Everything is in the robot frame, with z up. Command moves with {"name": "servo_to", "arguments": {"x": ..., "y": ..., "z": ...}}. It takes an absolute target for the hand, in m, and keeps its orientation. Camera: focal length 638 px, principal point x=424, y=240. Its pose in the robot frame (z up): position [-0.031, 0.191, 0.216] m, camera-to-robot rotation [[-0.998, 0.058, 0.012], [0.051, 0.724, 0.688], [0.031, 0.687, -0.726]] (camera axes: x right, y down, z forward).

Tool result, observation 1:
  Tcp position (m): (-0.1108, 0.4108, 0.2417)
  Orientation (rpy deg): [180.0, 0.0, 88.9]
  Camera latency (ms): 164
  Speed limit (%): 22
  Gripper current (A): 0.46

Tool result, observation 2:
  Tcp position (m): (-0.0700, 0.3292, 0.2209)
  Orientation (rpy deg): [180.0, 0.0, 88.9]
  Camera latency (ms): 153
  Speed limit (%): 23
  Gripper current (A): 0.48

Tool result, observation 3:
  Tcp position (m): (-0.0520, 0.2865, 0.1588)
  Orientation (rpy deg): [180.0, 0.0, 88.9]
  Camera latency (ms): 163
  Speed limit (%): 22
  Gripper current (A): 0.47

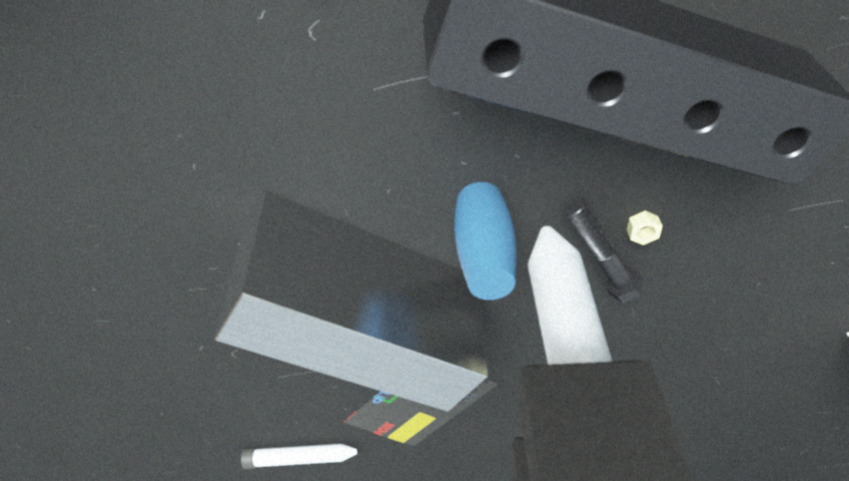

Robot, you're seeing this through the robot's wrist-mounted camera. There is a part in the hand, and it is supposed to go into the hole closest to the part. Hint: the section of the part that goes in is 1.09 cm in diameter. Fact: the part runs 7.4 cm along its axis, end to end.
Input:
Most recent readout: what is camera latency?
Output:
163 ms
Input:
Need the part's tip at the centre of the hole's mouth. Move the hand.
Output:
{"name": "servo_to", "arguments": {"x": -0.0516, "y": 0.2858, "z": 0.0819}}
